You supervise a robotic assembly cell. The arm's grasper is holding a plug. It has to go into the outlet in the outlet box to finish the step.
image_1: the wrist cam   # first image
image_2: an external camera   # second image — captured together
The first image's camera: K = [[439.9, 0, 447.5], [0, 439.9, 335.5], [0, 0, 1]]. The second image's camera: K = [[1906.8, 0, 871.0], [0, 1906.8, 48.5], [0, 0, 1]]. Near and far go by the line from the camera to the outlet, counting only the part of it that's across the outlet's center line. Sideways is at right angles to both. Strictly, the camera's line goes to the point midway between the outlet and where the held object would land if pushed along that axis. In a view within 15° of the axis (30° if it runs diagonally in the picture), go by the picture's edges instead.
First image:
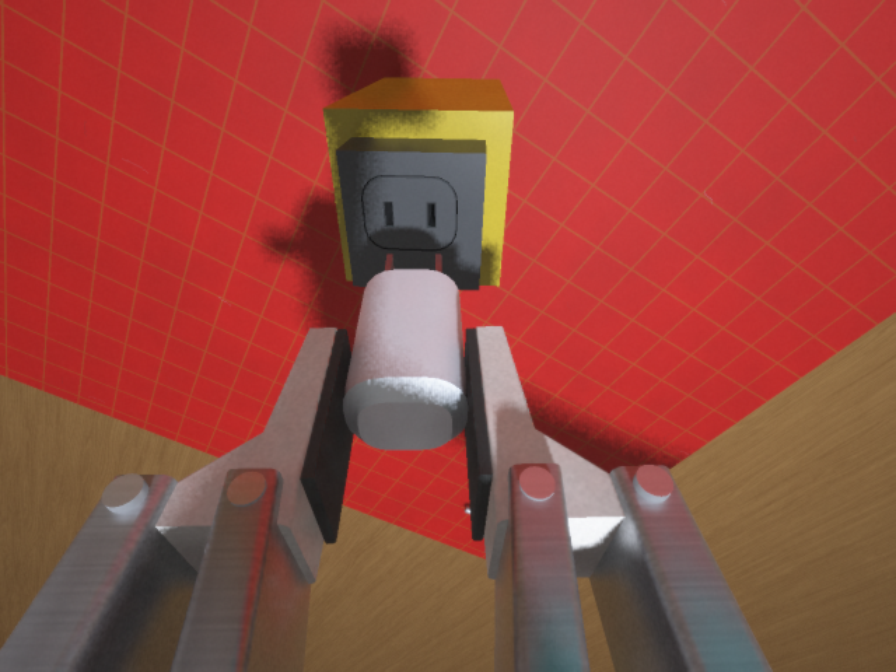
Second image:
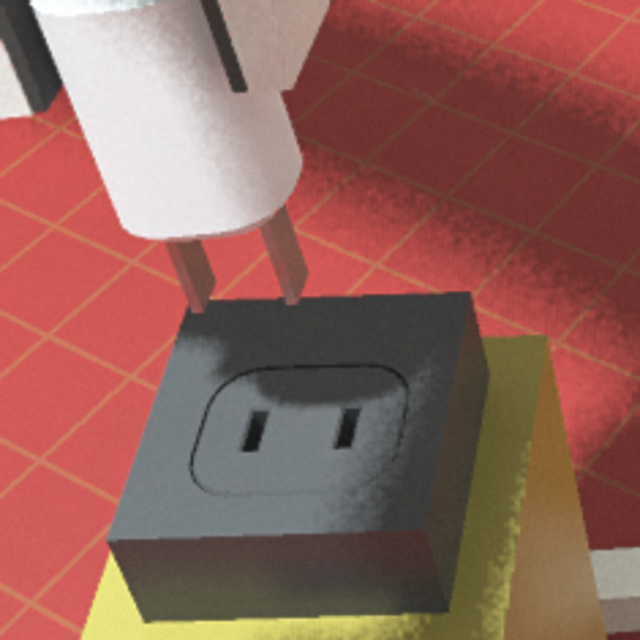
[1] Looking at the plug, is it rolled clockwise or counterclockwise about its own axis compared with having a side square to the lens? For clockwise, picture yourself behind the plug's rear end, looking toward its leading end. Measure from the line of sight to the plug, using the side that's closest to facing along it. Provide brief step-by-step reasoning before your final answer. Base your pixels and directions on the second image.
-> Across its leading end, its midline runs from [200, 300] to [304, 290]
Square to the camera, that would run from [198, 315] to [304, 275]
So it's rolled about 27° clockwise
=> Clockwise
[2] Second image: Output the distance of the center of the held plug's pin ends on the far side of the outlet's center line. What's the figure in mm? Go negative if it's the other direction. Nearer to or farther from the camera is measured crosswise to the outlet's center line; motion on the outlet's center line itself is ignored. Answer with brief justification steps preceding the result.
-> The second image: leading end at [252, 295], outlet at [301, 427]
The first image: leading end at [414, 263], outlet at [409, 215]
Let g be the gap along the axis, d the offset away from the second image's camera, and s the offset to the right in the second image
s ≈ -0.6 mm
In the second image it looks 18.7 mm out along the axis: 0.68 g + 0.74 d = 18.7
In the first image it looks 5.6 mm across the axis (right is positive): 0.73 d - 0.68 s = 5.6
Solving: g = 19.8 mm, d = 7.1 mm
=> +7.1
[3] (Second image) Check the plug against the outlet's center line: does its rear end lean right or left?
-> Left
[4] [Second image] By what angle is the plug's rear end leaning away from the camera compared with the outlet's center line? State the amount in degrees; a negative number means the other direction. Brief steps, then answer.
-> If it were straight, the plug would be seen about 47° from end-on
It's seen about 55° from end-on
Its rear end leans 55 - 47 = 8° away from the camera, so its leading end points toward the camera
=> +8
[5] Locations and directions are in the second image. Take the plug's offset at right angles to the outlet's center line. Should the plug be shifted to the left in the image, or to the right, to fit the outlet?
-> It should be shifted to the right.
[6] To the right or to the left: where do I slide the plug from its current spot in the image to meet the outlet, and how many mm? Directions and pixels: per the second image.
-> To the right, 0.6 mm
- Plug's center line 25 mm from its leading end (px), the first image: [411, 323]
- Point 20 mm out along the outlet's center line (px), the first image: [400, 241]
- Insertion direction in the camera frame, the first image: [0.06, -0.57, 0.82]
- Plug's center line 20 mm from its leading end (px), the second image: [207, 175]
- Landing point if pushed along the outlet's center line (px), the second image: [284, 393]
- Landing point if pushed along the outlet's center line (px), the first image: [422, 235]
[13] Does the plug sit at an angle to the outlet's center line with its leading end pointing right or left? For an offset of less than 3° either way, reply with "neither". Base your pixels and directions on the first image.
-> Left
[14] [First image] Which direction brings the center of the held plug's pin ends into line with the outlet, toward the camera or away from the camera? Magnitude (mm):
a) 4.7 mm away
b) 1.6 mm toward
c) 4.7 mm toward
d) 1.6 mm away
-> c
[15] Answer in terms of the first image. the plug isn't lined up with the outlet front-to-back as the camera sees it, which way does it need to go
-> forward, toward the camera
